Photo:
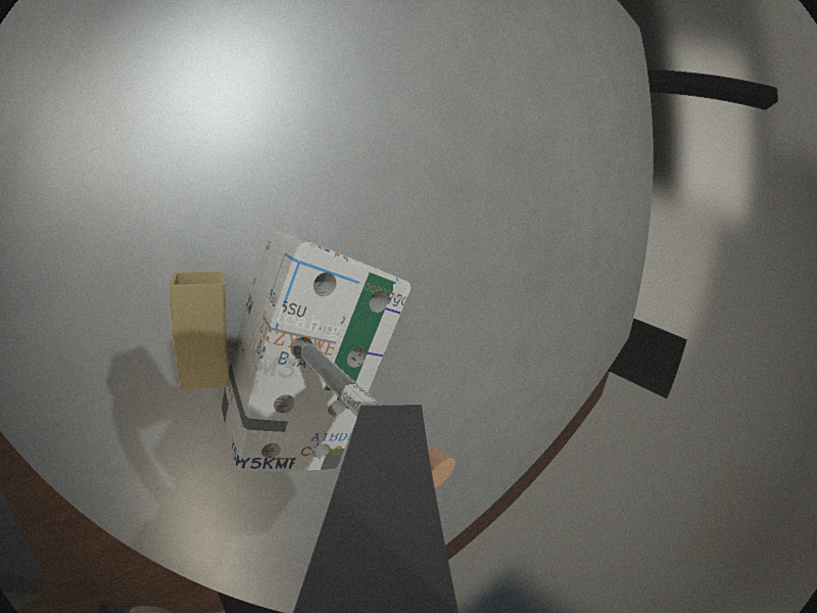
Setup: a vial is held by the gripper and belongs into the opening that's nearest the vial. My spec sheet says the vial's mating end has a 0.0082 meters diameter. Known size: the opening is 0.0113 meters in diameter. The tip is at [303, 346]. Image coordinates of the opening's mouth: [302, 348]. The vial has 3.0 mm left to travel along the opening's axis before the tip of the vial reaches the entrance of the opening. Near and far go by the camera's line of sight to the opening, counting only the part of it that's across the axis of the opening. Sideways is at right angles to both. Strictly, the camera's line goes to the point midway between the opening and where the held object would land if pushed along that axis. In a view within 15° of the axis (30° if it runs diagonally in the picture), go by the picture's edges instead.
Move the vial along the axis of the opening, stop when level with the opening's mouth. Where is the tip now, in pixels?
[301, 343]
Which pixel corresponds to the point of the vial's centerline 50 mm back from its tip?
[359, 402]
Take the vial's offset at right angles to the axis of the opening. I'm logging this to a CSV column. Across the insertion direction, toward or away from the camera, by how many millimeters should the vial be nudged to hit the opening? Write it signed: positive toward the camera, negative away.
-2
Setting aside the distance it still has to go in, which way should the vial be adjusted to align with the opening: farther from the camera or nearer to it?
Farther
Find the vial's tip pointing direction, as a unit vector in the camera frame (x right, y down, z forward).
[-0.63, -0.28, 0.72]
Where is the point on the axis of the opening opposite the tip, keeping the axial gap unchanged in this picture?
[304, 351]
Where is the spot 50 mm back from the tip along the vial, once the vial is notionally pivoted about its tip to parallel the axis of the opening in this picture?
[353, 408]
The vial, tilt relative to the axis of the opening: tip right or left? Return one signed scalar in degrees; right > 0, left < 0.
-3
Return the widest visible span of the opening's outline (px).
24 px
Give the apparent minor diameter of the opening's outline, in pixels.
20 px
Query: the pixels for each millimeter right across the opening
2.1
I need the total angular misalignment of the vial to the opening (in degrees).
3°
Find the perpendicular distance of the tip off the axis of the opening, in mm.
3 mm
